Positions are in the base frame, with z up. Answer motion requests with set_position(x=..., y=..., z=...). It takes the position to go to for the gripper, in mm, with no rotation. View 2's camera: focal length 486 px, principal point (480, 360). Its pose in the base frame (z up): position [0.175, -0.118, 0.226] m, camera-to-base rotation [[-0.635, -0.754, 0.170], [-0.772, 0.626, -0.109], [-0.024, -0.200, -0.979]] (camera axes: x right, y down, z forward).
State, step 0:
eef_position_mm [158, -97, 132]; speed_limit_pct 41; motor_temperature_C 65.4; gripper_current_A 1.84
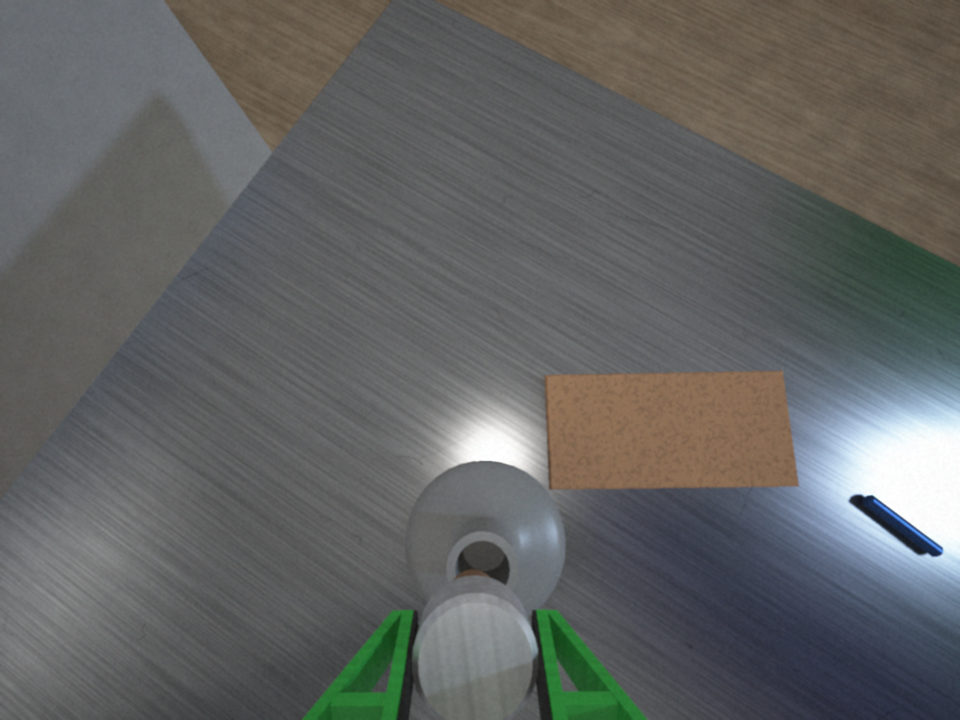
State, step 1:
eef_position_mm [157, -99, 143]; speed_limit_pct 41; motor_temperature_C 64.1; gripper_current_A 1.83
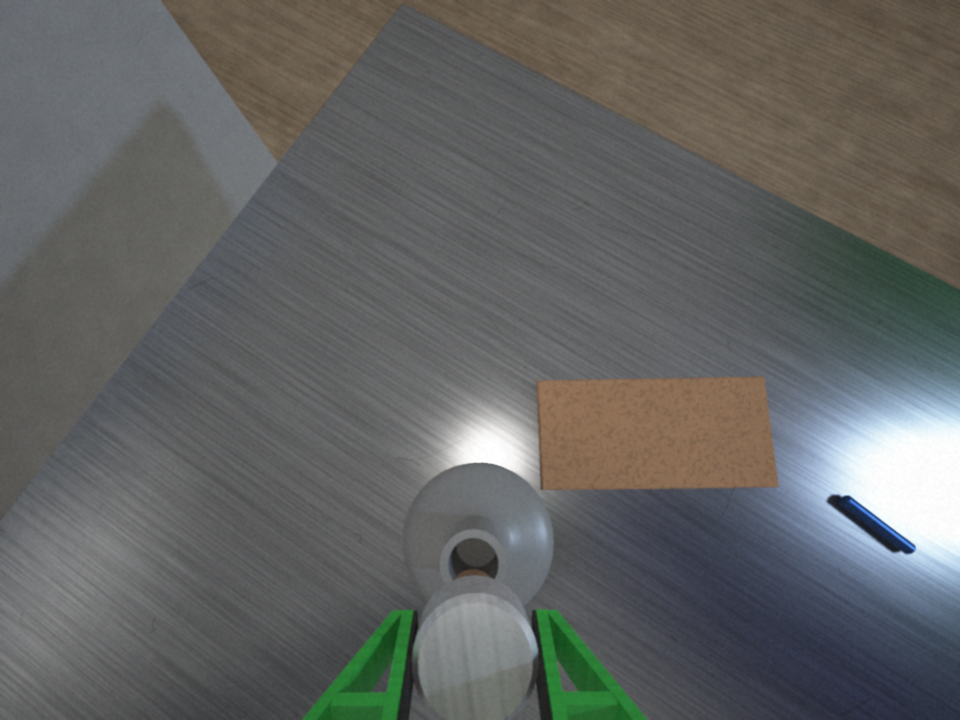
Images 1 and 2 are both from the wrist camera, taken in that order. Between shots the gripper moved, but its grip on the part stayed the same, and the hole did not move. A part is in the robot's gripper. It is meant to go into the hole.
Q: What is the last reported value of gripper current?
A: 1.83 A
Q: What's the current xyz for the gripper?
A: [157, -99, 143]
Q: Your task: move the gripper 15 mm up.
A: set_position(x=157, y=-99, z=158)
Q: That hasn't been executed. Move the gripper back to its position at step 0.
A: set_position(x=158, y=-97, z=132)
